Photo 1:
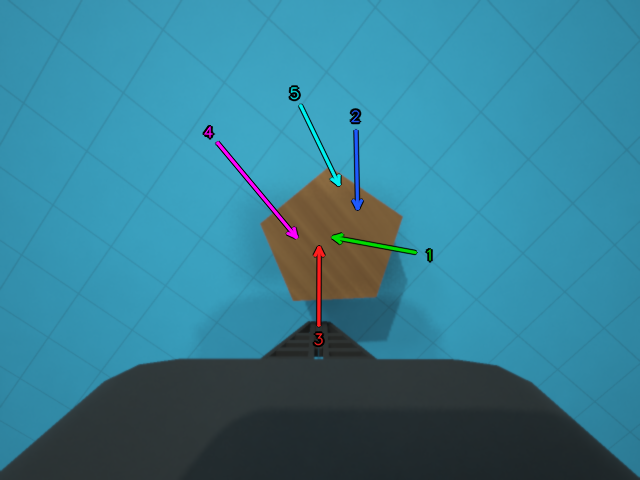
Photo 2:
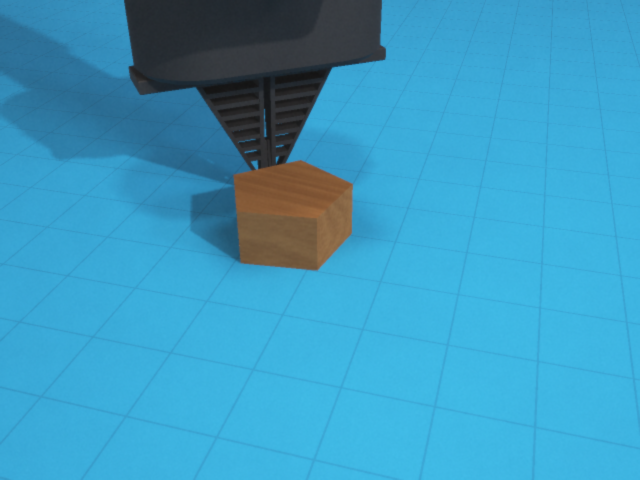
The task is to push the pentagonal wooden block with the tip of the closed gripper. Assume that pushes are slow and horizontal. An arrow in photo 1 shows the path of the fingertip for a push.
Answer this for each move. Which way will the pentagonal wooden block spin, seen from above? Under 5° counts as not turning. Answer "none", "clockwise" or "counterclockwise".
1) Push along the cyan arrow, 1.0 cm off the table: clockwise
